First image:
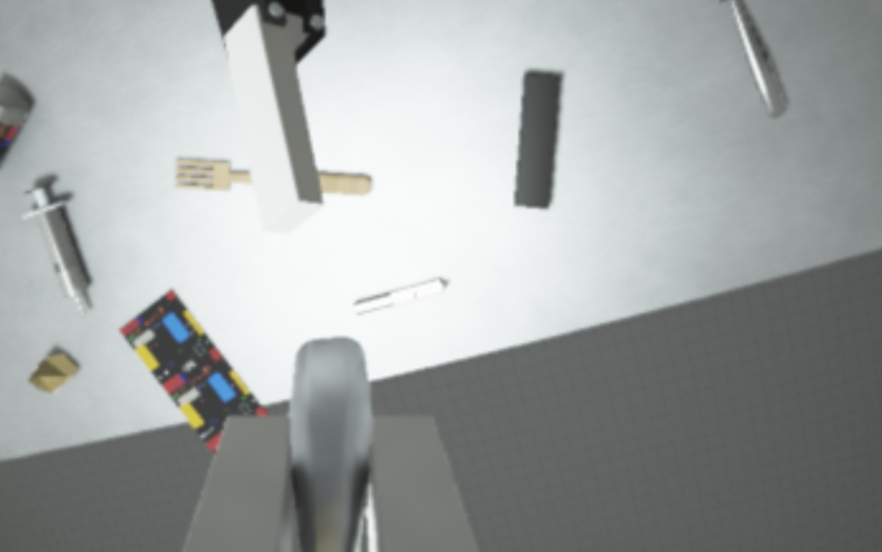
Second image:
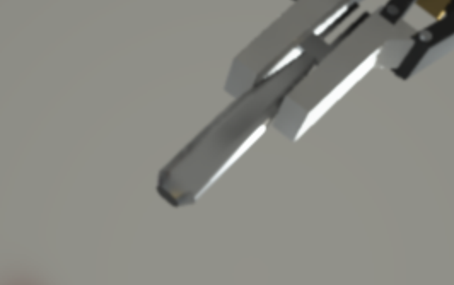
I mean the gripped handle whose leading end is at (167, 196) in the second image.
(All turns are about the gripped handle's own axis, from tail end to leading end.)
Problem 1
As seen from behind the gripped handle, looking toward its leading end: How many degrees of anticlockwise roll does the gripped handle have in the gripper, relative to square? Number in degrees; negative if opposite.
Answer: 6
